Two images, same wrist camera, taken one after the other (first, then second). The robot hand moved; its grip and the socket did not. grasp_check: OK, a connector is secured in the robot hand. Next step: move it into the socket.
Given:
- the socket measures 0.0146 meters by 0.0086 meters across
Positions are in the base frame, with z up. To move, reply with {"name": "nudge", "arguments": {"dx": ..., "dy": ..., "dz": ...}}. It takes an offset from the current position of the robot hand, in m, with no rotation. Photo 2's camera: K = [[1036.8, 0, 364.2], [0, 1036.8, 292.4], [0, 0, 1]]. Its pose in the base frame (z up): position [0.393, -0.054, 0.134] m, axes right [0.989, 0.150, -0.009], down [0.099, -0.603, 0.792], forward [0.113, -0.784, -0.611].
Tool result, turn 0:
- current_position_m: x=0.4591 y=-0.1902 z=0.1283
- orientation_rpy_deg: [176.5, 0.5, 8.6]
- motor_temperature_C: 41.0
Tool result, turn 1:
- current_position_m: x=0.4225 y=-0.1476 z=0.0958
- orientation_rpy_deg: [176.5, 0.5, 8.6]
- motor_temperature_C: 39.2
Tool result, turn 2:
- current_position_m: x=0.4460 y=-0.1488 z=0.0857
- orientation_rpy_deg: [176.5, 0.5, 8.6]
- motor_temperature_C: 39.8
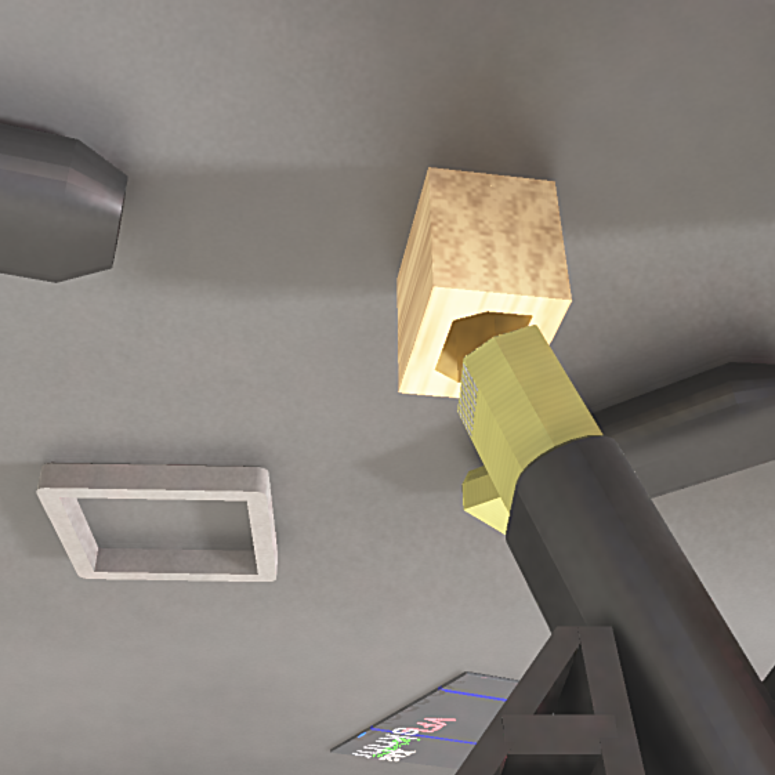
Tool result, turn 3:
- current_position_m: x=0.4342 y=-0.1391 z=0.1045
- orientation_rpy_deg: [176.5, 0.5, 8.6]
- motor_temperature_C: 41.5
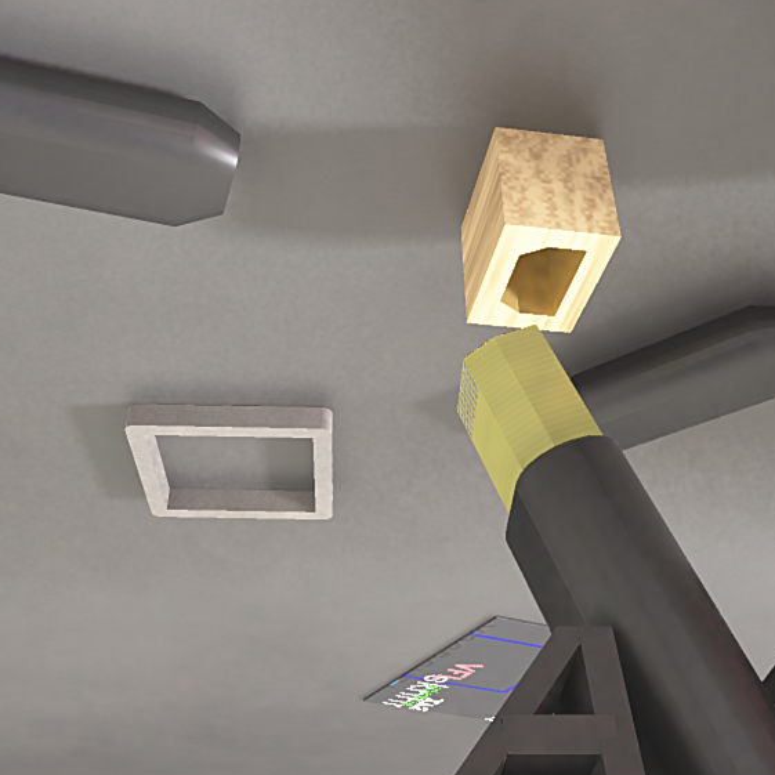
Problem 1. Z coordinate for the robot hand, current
0.1045 m

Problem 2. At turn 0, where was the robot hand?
x=0.4591 y=-0.1902 z=0.1283

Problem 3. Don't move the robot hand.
{"name": "nudge", "arguments": {"dx": 0.0000, "dy": 0.0000, "dz": 0.0000}}

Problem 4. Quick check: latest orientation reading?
[176.5, 0.5, 8.6]
